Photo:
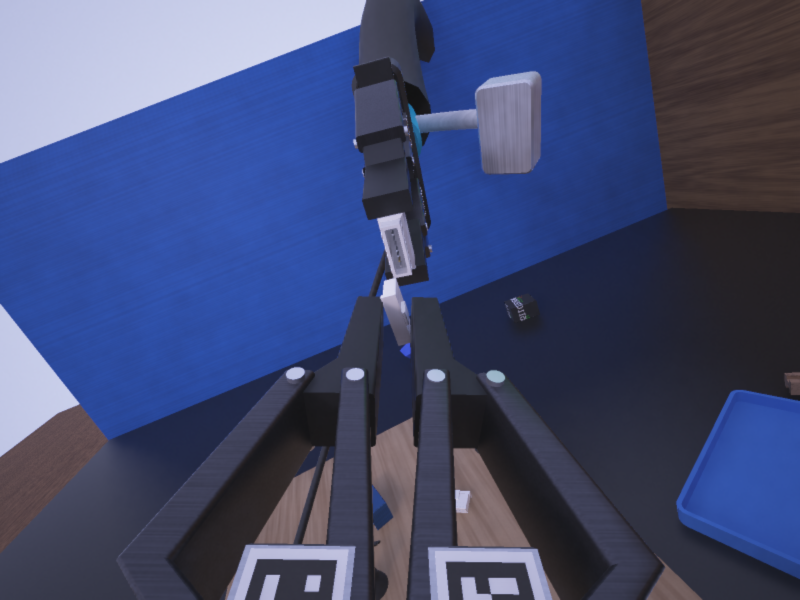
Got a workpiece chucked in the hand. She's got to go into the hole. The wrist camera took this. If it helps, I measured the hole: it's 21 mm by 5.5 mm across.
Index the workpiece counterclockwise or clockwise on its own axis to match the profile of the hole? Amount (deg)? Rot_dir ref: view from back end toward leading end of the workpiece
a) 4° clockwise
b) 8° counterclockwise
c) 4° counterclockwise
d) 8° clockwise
a
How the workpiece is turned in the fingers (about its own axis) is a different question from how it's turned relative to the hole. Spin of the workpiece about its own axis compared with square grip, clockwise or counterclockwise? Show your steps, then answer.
Across its leading end, its midline runs from (391, 302) to (403, 299)
Square in the fingers, that would run from (391, 300) to (403, 300)
So it's rolled about 18° counterclockwise
So: Counterclockwise
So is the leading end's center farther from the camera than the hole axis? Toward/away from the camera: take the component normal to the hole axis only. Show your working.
Leading end at (397, 300), hole at (396, 252)
Gap along the axis ≈ 15.9 mm
Pushed straight in, it lands at (398, 282)
Its miss has a component of 30.1 px farther from the camera
Scale that way ≈ 2.08 px/mm
Offset = 30.1 / 2.08 = 14.5 mm
So: Yes
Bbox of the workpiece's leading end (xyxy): [383, 277, 410, 322]
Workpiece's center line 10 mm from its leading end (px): (397, 313)
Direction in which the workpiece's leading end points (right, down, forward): [0.01, -0.49, 0.87]
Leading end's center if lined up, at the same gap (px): (395, 268)
